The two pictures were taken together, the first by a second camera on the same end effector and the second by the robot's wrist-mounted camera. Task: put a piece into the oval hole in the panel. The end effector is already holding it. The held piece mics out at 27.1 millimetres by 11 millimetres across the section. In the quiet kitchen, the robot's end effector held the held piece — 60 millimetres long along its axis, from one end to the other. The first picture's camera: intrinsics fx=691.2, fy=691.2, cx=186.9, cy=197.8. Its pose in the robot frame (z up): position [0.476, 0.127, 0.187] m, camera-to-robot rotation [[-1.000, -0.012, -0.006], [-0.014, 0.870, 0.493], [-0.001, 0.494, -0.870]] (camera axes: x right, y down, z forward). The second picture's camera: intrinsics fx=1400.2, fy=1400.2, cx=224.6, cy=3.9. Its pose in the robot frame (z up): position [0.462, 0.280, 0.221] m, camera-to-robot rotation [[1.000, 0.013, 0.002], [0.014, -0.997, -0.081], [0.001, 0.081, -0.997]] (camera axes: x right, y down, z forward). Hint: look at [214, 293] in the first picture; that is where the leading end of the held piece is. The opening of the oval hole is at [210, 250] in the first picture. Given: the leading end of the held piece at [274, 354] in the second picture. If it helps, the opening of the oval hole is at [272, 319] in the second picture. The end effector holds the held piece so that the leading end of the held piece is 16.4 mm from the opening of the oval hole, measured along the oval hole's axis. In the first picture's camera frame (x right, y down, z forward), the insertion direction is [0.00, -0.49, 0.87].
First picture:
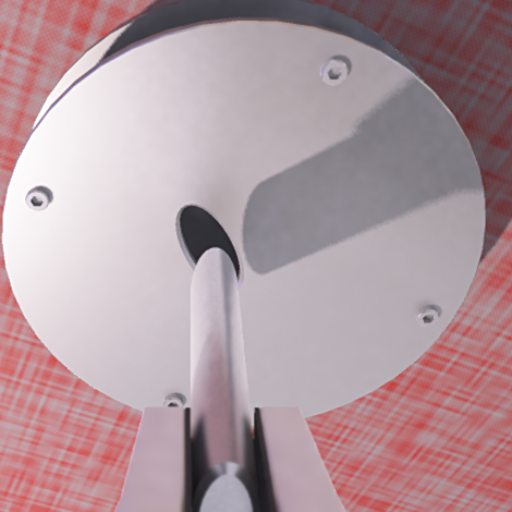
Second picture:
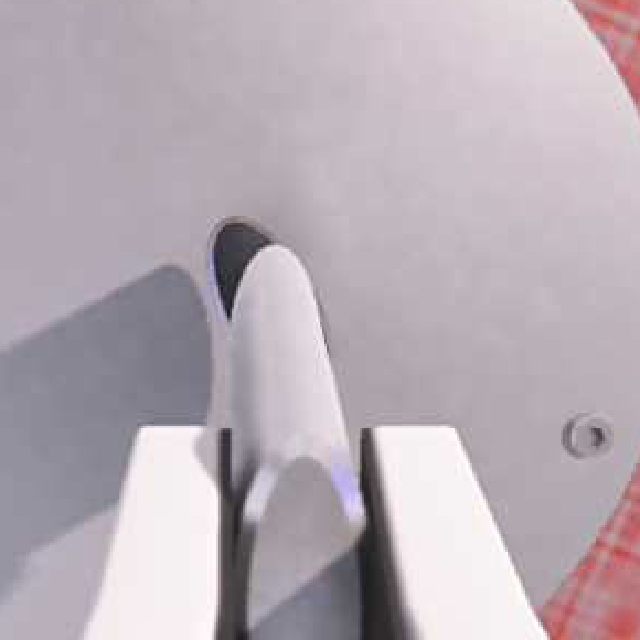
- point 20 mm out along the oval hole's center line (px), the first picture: [213, 300]
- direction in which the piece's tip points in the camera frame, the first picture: [0.00, -0.49, 0.87]
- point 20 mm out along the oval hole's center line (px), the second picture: [278, 371]
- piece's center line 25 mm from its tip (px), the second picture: [283, 435]
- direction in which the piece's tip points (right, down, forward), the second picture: [0.00, -0.08, 1.00]
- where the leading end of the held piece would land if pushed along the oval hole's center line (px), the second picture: [269, 312]
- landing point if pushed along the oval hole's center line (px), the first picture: [211, 253]
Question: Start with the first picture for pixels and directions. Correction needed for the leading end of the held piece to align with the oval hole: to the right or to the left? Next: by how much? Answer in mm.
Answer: 0 mm
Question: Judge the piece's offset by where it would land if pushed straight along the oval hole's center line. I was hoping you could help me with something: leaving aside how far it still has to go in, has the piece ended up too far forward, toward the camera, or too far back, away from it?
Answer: back
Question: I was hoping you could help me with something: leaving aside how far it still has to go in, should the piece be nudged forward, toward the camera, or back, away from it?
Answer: forward
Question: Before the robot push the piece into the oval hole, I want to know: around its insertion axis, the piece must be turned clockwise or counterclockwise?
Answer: Counterclockwise
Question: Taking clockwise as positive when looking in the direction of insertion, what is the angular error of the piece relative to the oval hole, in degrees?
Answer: 25°
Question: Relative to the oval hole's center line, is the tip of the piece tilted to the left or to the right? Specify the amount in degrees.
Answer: 0°
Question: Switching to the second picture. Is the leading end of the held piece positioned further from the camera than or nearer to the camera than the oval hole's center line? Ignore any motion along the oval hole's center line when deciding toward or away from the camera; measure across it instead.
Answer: nearer
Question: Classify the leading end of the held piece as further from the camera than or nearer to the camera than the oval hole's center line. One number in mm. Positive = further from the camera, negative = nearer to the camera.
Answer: -1
